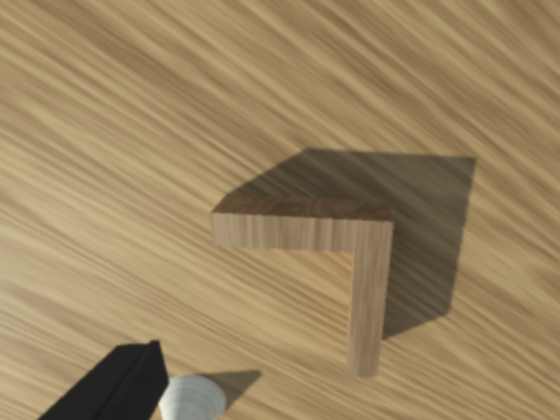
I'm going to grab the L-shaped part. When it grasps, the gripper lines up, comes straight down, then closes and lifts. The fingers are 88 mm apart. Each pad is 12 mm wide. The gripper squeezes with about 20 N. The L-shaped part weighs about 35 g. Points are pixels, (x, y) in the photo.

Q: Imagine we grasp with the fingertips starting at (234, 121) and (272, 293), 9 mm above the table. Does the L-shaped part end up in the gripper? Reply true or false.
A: true
